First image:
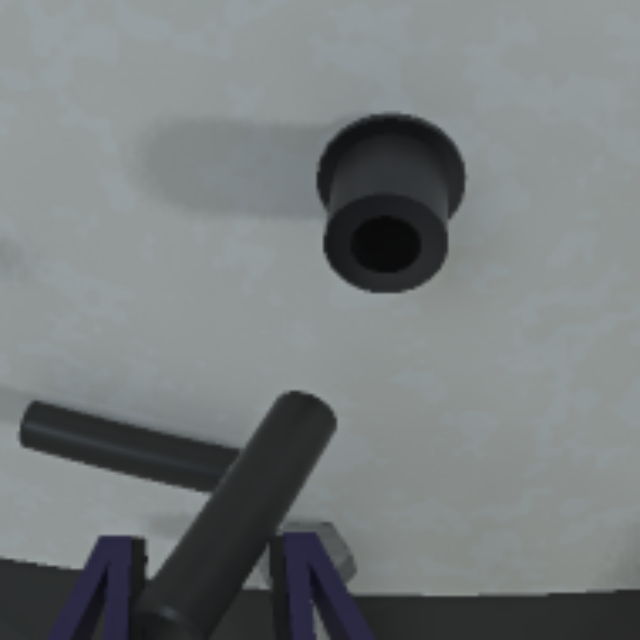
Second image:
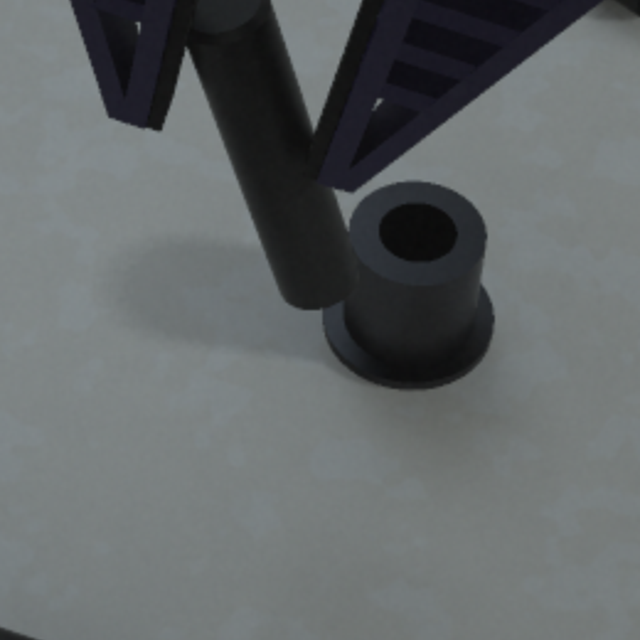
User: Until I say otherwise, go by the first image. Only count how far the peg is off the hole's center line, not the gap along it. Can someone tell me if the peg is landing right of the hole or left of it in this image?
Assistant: It's landing left of it.
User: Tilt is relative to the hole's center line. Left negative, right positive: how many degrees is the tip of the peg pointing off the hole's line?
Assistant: 16°
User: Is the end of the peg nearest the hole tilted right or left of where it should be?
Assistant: right
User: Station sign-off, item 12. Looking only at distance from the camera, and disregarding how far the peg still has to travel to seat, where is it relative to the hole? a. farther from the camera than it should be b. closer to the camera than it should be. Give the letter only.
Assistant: a
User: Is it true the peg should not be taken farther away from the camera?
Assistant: Yes
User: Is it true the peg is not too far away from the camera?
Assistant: No
